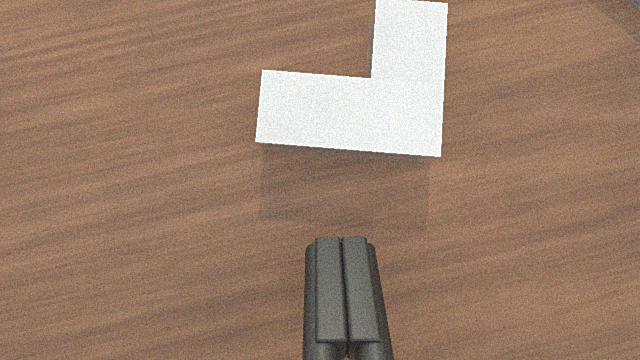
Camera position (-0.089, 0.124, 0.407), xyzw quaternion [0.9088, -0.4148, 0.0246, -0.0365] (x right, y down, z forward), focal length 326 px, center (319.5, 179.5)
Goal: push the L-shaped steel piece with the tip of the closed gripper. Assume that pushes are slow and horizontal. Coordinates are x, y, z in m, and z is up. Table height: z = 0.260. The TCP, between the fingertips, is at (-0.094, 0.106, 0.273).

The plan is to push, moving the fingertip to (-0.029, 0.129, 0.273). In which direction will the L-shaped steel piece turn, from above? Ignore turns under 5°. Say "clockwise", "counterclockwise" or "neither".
counterclockwise

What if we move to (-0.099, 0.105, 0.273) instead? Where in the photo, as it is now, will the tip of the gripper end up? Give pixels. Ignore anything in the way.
(333, 259)

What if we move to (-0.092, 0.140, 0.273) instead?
(281, 188)

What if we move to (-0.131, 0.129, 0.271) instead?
(237, 279)
